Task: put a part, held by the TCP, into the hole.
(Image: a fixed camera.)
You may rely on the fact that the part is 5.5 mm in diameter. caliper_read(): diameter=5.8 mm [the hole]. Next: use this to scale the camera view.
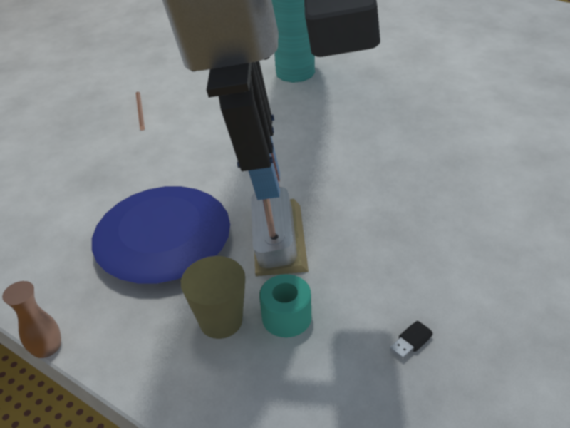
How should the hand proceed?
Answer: Tilt the part's tail end 3.6 degrees left and 5.2 degrees to the far side, pivoting on its tip. Shift the part 1.2 mm right and 2.6 mm to the near side. Then push it straight in.
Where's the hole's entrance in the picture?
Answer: (274, 236)
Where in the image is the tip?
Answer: (272, 234)
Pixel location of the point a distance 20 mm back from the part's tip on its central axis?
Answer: (269, 218)
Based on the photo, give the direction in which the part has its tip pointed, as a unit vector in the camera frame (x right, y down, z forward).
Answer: [0.10, 0.67, 0.74]
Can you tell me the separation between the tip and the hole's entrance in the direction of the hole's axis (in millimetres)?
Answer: 0.5
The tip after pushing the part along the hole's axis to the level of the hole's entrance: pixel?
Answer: (272, 234)
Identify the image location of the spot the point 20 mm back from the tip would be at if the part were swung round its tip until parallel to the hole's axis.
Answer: (267, 216)
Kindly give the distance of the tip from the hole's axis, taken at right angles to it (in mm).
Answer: 2.9
